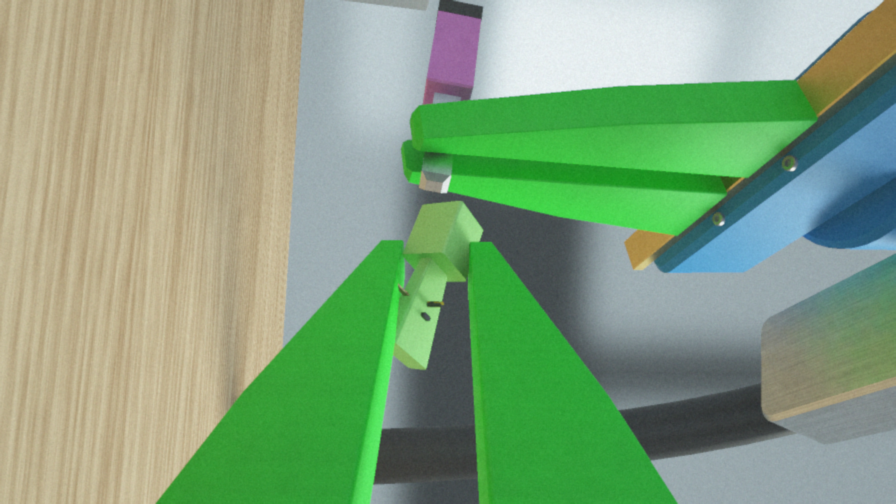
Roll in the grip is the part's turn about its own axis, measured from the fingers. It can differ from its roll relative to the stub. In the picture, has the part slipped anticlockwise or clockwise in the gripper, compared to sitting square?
anticlockwise
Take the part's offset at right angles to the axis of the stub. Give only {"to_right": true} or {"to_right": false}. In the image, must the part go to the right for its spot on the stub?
{"to_right": false}
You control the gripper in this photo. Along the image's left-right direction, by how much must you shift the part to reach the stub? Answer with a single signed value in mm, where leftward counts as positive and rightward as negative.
+6.2 mm
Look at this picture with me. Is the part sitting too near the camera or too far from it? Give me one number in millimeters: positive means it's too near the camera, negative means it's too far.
+5.8 mm
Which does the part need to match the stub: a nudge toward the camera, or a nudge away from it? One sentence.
It needs a nudge away from the camera.
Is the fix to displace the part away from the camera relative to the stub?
Yes
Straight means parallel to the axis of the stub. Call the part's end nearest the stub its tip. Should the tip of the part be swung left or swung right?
It should be swung left.
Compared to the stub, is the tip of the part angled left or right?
Right.
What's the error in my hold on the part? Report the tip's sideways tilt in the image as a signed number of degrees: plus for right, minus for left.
11.2°
